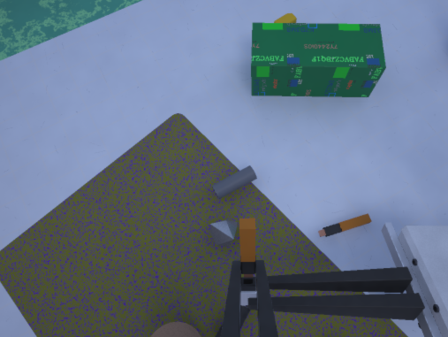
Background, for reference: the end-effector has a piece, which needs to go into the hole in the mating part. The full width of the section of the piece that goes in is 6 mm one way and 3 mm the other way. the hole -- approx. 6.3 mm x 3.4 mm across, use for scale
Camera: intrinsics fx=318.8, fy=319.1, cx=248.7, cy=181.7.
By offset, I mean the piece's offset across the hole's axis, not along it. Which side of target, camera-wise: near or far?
Far.
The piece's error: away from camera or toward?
Away from the camera.
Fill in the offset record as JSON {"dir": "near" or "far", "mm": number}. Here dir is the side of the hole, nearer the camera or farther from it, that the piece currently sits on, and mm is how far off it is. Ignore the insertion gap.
{"dir": "far", "mm": 1.2}
